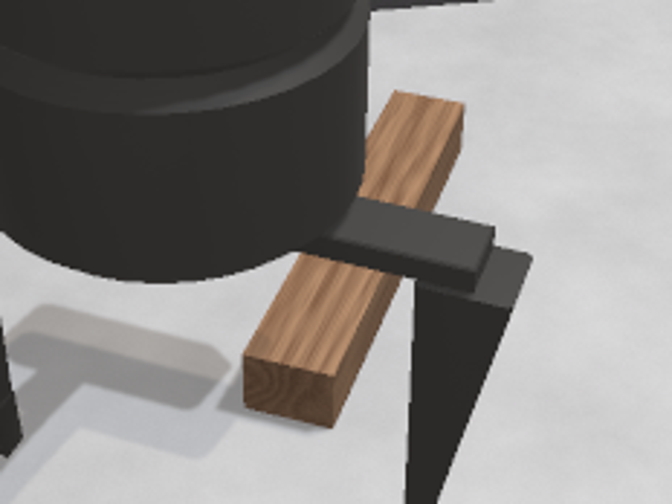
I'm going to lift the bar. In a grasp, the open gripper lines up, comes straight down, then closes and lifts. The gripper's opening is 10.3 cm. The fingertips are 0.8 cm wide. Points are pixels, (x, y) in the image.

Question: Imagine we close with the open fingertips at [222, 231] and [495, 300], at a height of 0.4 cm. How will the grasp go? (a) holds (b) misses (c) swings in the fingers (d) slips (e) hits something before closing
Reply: a
